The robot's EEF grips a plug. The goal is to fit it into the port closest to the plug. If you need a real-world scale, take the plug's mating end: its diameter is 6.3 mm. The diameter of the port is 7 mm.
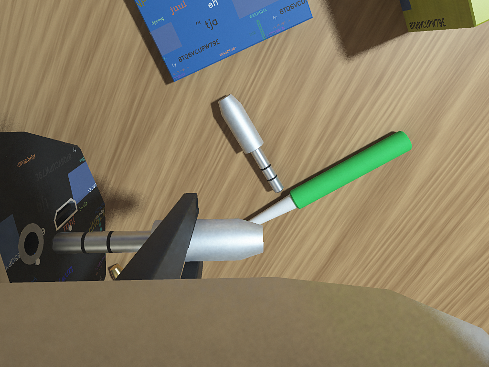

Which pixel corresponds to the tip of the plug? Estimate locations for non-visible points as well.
[55, 243]

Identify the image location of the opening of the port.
[31, 243]

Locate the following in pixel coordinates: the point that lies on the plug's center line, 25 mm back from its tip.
[139, 241]

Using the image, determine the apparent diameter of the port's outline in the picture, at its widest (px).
24

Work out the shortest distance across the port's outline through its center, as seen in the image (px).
14

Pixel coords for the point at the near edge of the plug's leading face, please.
[51, 243]

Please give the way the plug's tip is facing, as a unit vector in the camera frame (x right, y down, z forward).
[-1.00, 0.02, 0.01]

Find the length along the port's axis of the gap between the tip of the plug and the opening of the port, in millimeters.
7.2

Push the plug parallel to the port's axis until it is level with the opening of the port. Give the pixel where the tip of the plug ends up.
[31, 243]

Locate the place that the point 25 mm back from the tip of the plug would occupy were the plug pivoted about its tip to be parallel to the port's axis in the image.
[139, 241]

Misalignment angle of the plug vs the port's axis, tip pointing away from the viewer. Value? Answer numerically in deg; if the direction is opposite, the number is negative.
0.1
